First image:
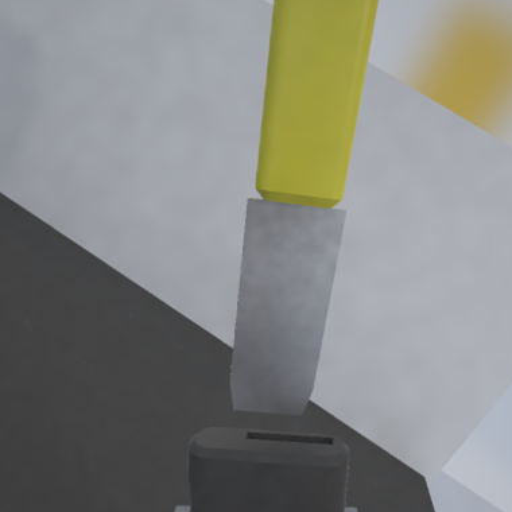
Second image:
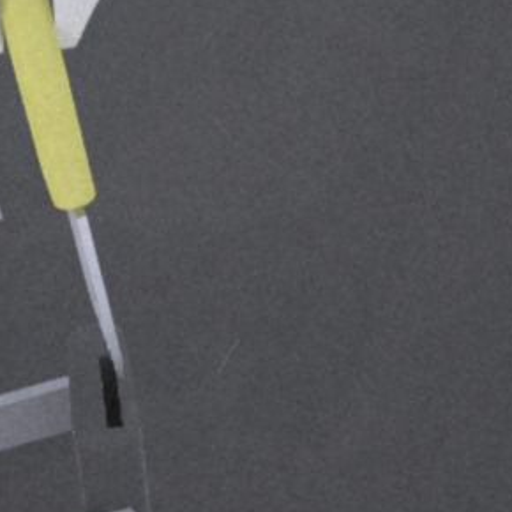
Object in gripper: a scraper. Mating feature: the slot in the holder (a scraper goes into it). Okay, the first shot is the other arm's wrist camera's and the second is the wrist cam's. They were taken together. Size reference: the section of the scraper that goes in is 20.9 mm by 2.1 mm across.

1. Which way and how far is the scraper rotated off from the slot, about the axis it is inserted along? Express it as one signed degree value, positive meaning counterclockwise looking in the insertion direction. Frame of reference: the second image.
+9°
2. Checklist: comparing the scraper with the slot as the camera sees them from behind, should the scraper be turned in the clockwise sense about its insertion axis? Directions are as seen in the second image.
Yes
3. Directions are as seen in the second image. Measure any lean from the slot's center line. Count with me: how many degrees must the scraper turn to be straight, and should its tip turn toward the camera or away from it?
6 degrees, toward the camera.
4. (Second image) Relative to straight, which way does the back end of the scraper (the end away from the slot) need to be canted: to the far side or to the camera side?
Far side
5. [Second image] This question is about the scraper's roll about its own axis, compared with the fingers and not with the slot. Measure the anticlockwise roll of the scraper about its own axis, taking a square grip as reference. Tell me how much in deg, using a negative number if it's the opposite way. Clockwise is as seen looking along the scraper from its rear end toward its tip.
10
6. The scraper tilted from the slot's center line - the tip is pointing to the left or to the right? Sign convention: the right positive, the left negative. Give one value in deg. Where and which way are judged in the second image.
5
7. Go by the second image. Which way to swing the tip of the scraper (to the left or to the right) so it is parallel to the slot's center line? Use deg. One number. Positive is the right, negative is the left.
-5
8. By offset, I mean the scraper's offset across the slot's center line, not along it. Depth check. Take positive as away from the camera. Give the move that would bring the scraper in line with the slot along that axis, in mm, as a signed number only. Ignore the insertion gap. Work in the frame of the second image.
-6.0
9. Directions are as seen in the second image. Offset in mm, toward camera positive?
-6.0 mm
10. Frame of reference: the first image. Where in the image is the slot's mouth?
(289, 438)
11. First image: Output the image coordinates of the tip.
(267, 411)
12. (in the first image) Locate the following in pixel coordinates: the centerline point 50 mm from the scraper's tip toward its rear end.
(296, 206)
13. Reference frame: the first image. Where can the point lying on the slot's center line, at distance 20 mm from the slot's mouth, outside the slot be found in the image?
(292, 364)
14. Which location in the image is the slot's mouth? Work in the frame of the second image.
(110, 389)
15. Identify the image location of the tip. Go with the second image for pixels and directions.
(111, 350)
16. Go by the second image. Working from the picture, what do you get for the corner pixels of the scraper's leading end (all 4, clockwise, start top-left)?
(100, 324), (103, 323), (124, 378), (119, 379)
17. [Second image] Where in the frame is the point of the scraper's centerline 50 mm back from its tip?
(70, 190)
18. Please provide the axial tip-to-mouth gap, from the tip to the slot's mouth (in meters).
0.0064 m
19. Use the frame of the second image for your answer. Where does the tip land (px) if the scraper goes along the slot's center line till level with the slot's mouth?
(114, 370)
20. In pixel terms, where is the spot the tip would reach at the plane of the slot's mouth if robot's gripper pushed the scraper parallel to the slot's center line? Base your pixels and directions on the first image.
(267, 433)
